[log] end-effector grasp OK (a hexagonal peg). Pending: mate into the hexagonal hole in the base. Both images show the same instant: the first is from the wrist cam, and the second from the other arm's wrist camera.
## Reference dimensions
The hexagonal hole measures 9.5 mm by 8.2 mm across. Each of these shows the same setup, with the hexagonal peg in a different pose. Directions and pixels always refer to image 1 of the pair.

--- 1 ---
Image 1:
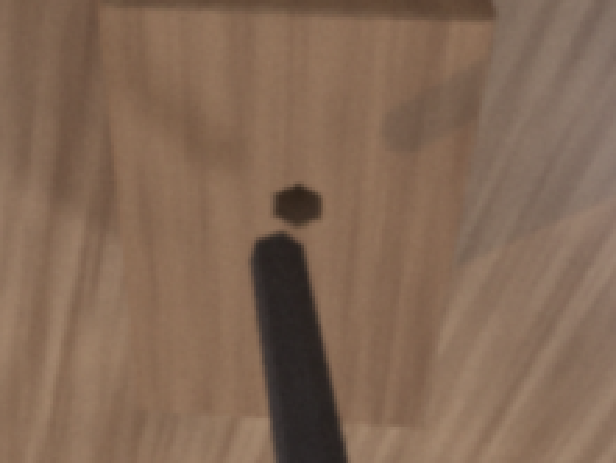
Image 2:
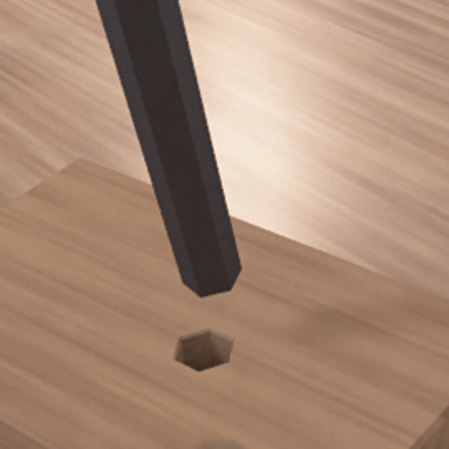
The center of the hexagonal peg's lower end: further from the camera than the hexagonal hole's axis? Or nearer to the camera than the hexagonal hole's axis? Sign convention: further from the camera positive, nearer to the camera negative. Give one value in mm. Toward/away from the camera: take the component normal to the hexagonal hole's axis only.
-0.4

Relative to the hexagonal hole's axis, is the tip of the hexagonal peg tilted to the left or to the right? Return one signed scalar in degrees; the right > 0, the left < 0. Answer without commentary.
-10

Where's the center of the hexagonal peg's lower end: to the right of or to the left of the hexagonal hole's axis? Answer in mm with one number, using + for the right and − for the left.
-3.1

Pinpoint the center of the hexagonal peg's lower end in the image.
(276, 252)

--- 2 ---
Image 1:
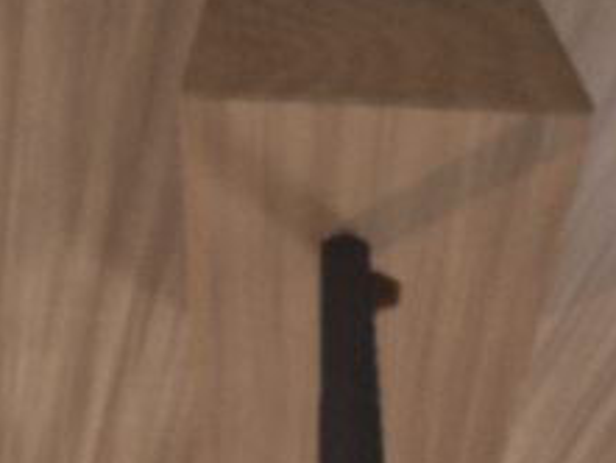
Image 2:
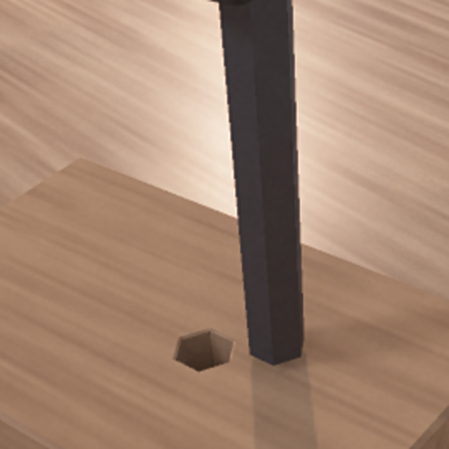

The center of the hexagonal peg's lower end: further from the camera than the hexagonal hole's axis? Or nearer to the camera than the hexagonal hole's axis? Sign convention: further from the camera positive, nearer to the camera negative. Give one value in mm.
-10.2

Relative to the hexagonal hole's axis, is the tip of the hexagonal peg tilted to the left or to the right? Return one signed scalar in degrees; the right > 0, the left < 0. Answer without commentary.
0

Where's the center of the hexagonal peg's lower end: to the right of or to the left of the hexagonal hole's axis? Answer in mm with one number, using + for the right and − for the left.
-4.6

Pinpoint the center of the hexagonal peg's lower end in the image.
(344, 252)

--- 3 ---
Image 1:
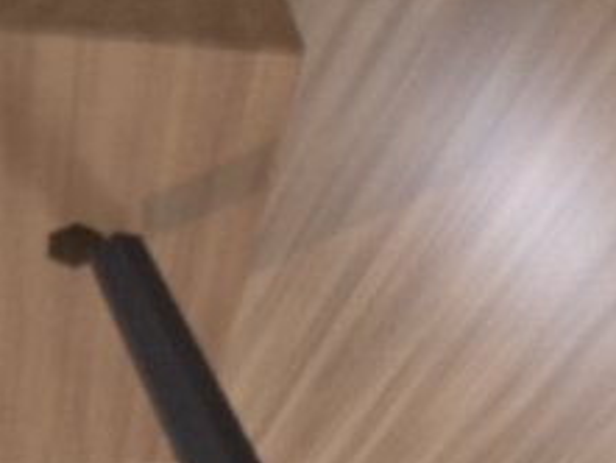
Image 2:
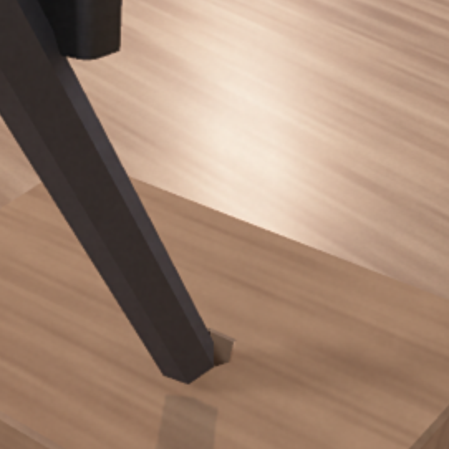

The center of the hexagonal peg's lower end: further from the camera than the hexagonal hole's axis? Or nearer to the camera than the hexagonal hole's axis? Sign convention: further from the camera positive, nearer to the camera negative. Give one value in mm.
-1.7

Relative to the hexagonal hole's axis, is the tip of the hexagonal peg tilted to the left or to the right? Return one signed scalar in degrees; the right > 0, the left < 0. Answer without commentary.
-18

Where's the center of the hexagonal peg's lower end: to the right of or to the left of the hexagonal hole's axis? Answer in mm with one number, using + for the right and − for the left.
5.8

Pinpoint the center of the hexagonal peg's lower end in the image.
(116, 252)

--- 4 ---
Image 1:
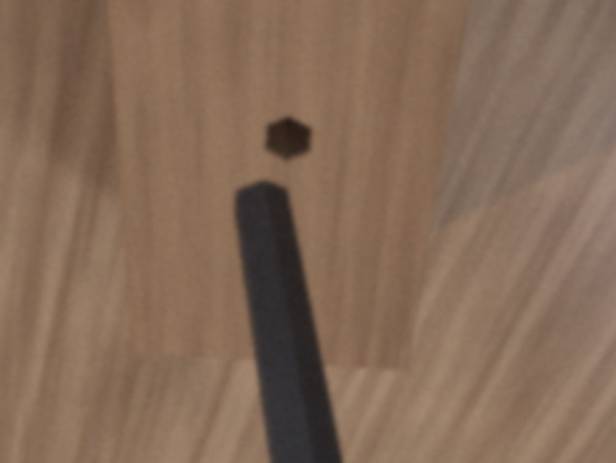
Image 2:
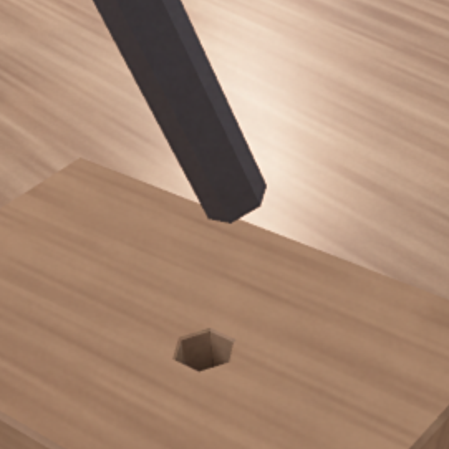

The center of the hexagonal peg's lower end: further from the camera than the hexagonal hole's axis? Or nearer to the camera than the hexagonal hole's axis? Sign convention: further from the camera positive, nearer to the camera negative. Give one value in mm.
-6.0

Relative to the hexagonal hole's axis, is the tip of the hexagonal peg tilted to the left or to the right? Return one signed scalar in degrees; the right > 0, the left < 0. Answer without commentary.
-13

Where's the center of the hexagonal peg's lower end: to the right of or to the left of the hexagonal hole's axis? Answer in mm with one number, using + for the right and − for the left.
-3.7

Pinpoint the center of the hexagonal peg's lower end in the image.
(260, 198)

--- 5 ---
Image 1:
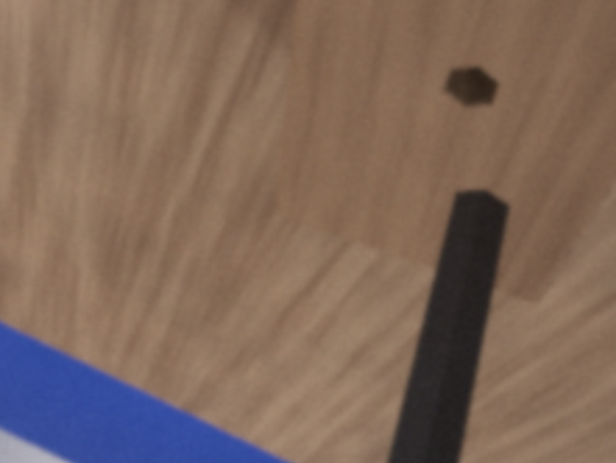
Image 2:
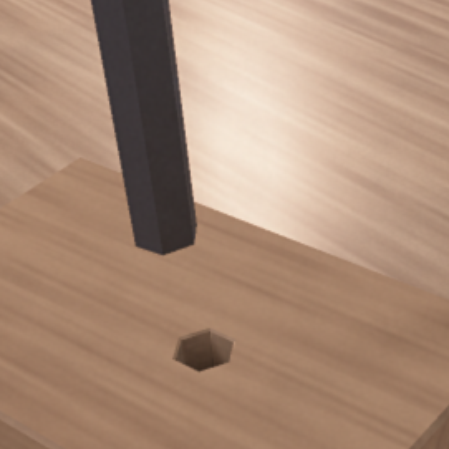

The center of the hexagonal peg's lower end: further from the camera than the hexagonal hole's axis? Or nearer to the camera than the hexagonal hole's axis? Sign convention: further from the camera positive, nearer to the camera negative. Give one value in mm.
-0.8

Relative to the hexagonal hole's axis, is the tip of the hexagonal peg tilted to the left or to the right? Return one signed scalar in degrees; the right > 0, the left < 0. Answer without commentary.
0

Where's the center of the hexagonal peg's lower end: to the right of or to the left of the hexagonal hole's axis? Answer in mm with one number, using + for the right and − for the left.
5.5

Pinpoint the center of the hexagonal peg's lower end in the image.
(480, 207)

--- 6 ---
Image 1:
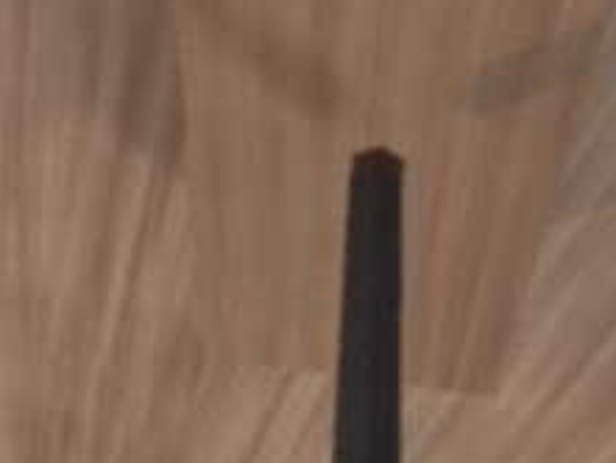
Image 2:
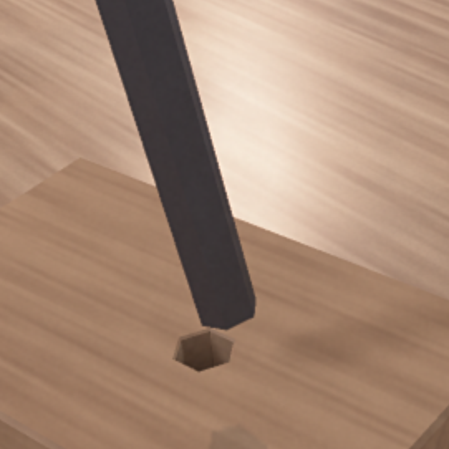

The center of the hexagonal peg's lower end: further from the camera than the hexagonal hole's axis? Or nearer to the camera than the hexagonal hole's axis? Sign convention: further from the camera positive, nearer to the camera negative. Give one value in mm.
-5.5

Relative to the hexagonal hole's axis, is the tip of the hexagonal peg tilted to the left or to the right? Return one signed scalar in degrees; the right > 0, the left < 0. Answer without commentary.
-1

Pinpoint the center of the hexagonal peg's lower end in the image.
(376, 184)
